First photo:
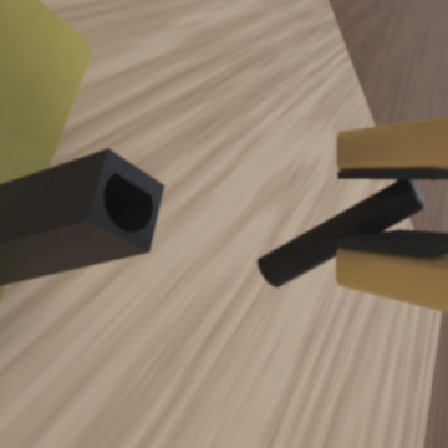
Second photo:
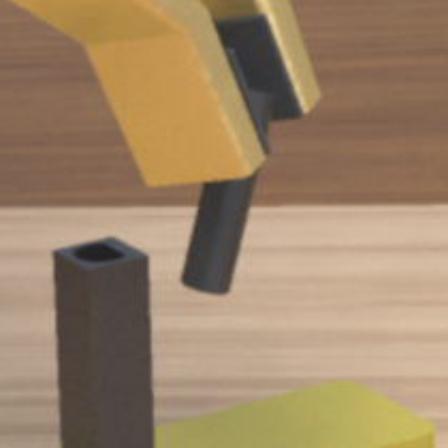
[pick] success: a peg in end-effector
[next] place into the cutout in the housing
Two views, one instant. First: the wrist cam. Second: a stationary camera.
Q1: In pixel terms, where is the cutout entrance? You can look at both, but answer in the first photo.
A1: (129, 201)
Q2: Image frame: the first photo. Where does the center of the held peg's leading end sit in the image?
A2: (267, 269)
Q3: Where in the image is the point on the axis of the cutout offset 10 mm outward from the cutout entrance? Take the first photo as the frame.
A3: (179, 187)
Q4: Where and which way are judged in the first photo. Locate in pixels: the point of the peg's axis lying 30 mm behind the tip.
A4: (394, 199)
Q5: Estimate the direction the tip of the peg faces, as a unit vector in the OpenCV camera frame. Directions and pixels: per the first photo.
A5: [-0.85, 0.49, 0.19]
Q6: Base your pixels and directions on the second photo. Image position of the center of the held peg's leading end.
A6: (204, 288)
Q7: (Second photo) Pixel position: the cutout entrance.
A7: (100, 252)
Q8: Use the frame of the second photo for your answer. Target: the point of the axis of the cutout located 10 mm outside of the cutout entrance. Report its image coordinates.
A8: (98, 199)
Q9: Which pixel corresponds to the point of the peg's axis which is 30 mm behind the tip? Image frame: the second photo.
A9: (245, 116)
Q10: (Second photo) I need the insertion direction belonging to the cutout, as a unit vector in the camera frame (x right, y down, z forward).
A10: [0.04, 0.90, 0.44]
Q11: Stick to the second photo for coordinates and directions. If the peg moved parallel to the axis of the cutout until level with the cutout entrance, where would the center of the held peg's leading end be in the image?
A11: (204, 308)
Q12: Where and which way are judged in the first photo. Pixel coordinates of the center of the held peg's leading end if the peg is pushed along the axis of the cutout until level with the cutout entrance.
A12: (253, 272)
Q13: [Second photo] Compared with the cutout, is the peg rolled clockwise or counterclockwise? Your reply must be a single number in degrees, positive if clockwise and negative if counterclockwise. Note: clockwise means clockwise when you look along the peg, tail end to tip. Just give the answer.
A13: -28
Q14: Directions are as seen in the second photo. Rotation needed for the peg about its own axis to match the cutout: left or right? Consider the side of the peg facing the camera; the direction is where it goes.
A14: left
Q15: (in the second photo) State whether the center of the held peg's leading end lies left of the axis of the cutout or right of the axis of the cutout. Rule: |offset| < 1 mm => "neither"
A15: right
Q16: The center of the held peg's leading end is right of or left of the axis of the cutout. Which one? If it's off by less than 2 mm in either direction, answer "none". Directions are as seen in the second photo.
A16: right
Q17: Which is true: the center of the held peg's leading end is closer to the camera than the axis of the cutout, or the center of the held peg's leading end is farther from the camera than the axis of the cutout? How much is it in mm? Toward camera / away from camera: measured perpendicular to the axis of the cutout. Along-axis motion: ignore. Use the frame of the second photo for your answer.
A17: closer, 29.4 mm
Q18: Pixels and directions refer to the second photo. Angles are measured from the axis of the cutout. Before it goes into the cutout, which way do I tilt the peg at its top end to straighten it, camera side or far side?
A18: Camera side
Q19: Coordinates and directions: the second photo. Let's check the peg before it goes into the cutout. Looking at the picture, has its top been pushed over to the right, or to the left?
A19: Right
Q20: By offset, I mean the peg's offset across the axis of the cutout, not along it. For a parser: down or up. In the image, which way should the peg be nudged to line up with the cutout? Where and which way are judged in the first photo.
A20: up
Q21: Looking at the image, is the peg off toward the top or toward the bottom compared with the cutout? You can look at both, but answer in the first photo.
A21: It's off toward the bottom of the image.
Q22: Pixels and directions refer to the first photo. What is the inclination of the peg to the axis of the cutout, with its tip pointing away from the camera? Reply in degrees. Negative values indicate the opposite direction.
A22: -8
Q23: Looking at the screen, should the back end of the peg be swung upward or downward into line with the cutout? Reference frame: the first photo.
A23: downward
